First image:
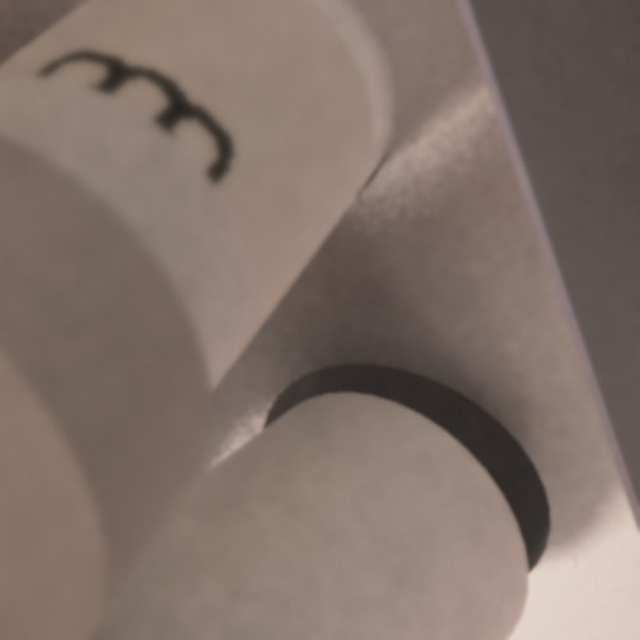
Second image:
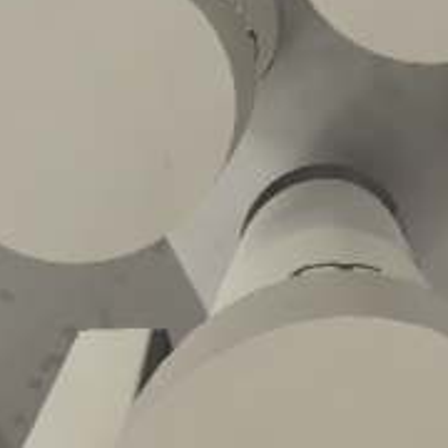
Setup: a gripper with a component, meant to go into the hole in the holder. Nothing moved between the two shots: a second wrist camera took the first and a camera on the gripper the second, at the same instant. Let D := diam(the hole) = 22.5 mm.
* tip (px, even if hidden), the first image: (392, 522)
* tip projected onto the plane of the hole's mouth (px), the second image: (324, 253)
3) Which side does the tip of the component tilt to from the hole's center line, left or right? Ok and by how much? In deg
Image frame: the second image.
3° left
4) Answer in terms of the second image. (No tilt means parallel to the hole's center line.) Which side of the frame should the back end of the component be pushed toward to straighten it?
Left
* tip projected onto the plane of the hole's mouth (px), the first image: (409, 489)
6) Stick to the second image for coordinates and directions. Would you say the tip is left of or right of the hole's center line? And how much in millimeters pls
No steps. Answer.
0.3 mm right
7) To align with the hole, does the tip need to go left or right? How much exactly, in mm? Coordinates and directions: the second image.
0.3 mm left
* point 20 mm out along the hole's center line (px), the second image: (306, 322)
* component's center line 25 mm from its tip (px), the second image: (323, 318)
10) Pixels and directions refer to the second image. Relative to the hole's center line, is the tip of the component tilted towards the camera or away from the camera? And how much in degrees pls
13° away
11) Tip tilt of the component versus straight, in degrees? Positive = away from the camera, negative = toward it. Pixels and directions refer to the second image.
+13°
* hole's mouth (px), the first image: (398, 485)
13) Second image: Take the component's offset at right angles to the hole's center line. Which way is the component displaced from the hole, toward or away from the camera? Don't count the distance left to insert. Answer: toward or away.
away
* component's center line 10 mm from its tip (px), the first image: (319, 590)
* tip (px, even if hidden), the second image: (321, 266)
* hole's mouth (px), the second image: (323, 246)
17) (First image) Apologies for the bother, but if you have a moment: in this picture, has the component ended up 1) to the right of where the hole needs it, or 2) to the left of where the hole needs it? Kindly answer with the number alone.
1
